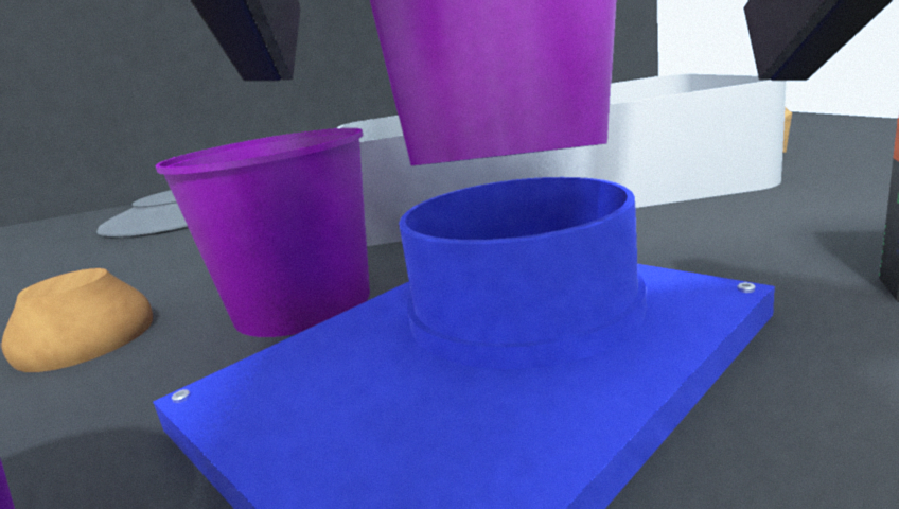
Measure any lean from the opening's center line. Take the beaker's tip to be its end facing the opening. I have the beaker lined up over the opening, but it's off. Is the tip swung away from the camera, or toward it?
Toward the camera.
